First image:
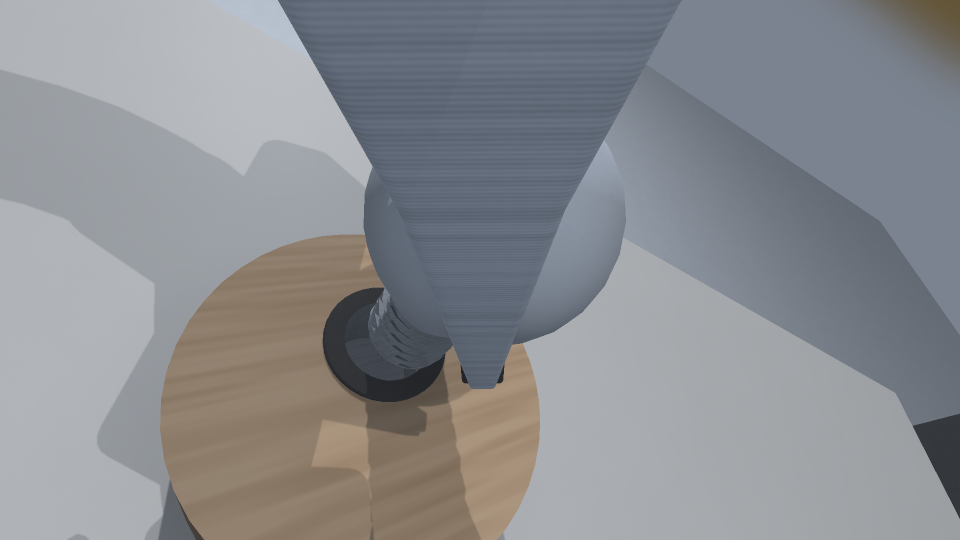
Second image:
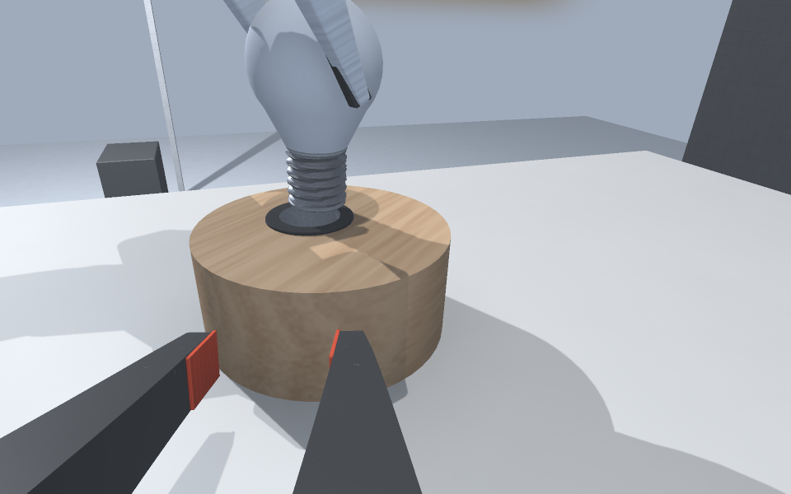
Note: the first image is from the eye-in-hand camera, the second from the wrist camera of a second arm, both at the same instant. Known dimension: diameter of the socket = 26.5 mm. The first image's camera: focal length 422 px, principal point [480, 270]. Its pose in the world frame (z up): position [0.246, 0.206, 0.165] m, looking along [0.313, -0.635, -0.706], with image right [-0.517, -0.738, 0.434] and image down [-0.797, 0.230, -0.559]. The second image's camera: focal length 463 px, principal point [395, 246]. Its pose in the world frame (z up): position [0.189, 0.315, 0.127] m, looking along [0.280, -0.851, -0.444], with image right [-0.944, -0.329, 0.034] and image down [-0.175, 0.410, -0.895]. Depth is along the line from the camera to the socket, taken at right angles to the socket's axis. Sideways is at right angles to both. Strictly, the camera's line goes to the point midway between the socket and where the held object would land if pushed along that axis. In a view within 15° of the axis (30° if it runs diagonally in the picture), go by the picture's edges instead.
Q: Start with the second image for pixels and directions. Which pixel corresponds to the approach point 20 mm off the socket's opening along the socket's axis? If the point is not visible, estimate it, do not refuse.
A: [307, 170]
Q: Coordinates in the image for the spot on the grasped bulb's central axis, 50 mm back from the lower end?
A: [315, 83]
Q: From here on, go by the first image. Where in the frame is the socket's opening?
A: [388, 339]
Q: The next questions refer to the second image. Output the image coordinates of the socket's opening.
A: [310, 214]
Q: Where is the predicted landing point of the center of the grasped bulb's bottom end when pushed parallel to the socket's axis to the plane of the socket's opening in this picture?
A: [317, 211]
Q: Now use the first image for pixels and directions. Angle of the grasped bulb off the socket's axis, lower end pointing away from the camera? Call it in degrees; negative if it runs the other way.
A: +3.1
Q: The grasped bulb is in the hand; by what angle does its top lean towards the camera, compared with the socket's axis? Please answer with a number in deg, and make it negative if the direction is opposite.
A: +3.1
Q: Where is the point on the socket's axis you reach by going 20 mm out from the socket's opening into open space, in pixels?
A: [408, 307]
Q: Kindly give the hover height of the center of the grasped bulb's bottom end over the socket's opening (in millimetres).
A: 5 mm
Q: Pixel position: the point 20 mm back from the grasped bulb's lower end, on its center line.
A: [430, 301]
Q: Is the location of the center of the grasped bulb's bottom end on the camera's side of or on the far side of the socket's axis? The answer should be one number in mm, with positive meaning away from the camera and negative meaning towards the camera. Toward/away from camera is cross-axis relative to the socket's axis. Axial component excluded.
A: +3
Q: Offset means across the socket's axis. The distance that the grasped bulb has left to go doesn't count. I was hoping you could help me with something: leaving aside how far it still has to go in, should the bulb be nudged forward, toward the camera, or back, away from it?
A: forward
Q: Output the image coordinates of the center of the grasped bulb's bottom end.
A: [408, 331]
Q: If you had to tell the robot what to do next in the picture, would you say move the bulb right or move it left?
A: I'd say move it left.
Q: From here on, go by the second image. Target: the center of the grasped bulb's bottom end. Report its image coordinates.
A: [317, 201]
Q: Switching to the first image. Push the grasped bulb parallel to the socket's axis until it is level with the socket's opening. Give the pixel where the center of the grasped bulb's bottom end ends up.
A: [403, 338]
